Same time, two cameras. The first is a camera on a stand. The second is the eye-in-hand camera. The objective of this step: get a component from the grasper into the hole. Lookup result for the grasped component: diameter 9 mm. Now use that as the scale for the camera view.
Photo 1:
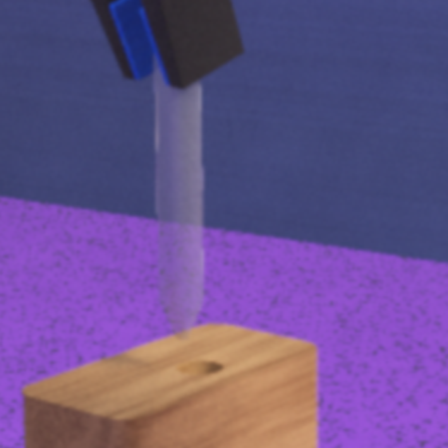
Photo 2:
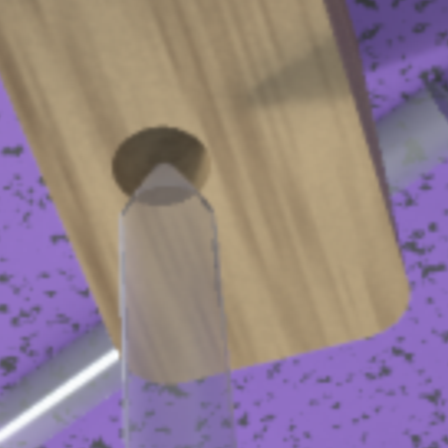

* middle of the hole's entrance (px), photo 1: (200,367)
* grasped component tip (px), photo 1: (182,338)
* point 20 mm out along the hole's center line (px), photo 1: (198,272)
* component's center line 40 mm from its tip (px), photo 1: (178,144)
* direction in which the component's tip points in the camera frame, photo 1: [0.02, 0.98, 0.21]
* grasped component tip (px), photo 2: (164,173)
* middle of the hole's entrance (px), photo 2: (161,166)
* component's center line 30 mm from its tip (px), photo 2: (176,382)
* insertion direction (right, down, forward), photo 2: [-0.03, -0.58, 0.81]
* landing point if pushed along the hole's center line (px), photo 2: (162,132)
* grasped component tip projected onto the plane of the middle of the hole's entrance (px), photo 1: (182,371)
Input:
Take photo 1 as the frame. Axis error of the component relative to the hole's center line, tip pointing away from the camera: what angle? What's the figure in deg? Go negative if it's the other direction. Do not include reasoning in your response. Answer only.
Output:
0.0
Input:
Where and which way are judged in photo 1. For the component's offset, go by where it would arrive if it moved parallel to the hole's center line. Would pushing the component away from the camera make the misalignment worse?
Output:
No
